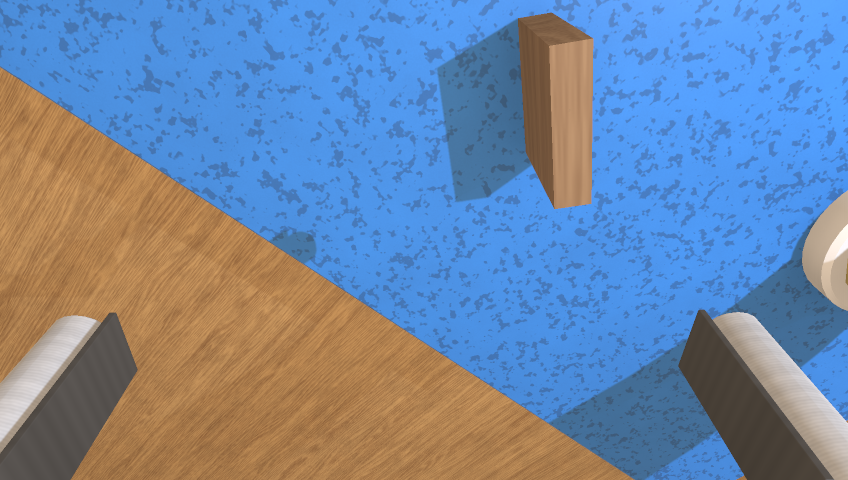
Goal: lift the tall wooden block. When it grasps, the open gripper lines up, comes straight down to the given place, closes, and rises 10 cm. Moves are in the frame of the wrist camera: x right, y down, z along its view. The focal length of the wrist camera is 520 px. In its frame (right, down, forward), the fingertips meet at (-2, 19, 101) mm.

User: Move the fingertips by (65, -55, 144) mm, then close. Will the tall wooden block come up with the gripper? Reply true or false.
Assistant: true
